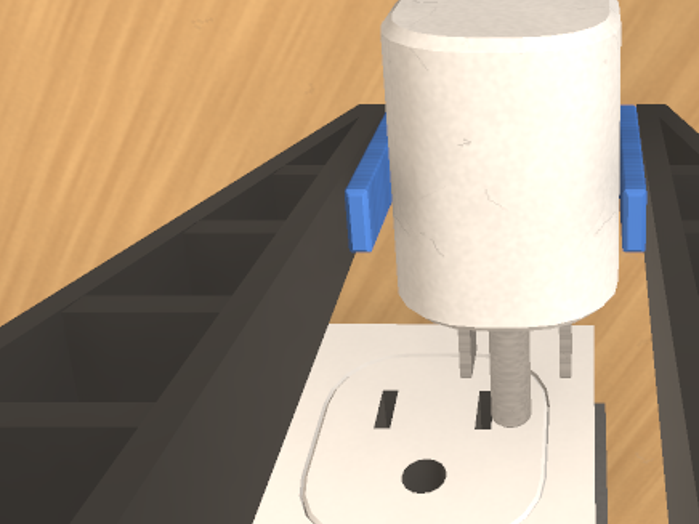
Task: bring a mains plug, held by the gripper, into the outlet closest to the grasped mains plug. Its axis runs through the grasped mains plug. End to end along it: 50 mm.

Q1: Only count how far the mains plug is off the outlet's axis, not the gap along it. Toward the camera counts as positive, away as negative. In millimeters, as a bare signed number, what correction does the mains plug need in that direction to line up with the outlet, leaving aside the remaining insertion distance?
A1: 2.9

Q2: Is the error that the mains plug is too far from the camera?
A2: Yes

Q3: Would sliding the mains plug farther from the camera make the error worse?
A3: Yes

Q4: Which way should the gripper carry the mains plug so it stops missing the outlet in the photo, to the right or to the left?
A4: It should carry it to the left.

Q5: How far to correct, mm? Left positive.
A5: 10.8 mm

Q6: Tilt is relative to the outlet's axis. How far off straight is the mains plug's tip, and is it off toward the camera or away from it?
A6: 8°, toward the camera

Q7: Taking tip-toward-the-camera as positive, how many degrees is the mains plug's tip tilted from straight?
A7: 8 degrees
